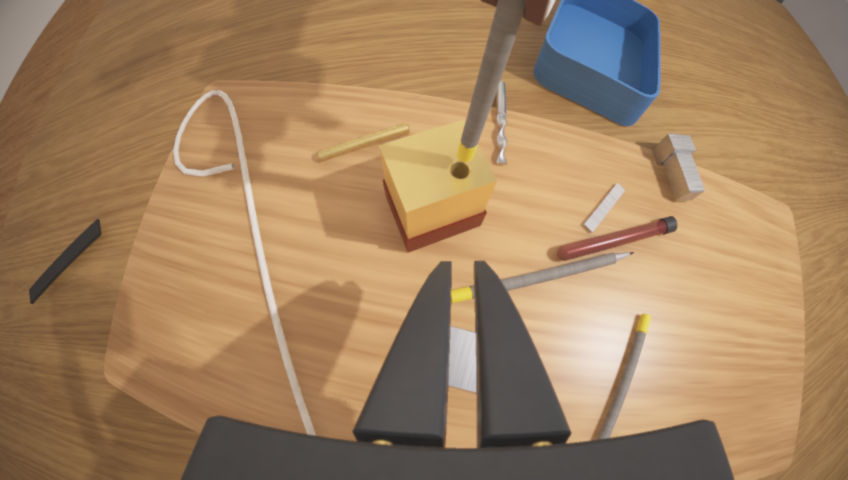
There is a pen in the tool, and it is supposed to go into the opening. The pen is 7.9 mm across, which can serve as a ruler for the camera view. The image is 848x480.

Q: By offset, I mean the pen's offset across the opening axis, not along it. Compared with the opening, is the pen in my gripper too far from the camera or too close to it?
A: It's too far from the camera.
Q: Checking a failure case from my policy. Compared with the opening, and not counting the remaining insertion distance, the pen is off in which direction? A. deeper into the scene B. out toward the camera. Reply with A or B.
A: A
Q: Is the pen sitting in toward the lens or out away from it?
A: out
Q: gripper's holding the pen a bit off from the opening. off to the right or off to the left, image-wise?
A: to the right
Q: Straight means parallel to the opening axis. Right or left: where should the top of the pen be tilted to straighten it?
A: left
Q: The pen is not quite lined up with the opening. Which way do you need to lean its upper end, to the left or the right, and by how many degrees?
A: To the left, 2.6°
